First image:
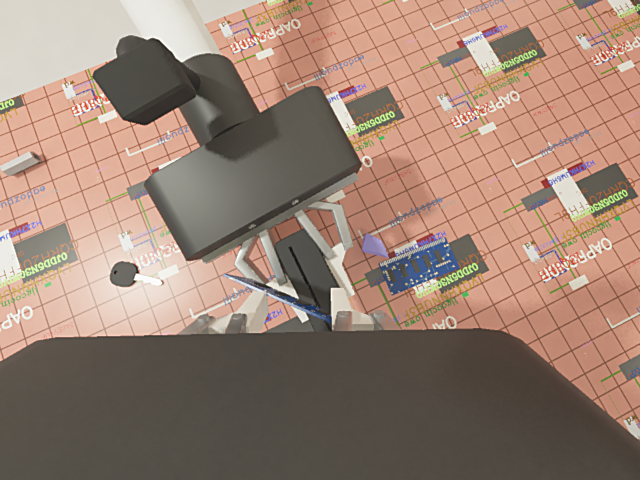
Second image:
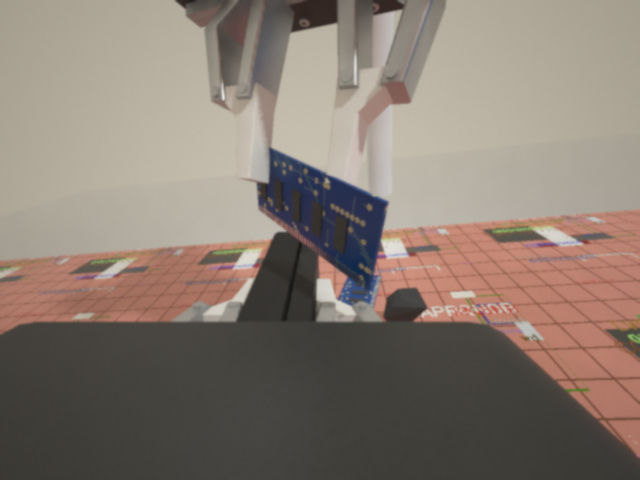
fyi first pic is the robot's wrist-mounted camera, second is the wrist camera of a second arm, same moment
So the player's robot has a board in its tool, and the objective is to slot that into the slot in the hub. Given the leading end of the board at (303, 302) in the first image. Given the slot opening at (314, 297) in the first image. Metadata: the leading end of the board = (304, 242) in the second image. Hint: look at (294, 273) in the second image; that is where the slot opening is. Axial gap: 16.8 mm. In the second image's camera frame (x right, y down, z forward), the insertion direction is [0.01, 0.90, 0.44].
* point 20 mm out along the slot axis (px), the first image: (310, 299)
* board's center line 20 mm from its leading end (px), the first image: (294, 302)
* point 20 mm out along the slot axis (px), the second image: (291, 236)
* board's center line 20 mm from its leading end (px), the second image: (305, 203)
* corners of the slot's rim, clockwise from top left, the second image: (299, 239), (303, 239), (284, 329), (278, 329)
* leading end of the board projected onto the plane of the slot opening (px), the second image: (305, 273)
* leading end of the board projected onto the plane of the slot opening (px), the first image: (306, 300)

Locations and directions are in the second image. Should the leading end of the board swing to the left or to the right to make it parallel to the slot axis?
right

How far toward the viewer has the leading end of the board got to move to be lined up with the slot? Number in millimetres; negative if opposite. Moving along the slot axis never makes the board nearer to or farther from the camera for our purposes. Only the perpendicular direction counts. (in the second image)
-1

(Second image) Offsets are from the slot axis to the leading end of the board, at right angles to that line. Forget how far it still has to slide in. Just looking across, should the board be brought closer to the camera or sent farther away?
farther away

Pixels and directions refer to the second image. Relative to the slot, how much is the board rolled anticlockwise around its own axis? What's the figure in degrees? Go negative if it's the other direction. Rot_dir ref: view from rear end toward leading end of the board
42

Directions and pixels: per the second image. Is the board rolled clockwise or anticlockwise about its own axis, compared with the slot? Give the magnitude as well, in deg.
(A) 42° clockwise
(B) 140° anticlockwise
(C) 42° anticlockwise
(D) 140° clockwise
C

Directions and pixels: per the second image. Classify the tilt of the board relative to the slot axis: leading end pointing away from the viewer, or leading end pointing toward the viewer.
away

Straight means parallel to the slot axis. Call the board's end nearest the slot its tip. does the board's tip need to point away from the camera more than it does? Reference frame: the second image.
no

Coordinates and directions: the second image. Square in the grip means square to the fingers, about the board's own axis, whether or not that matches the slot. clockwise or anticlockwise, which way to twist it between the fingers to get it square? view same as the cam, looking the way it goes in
anticlockwise

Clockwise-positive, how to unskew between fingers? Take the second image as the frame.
-24°
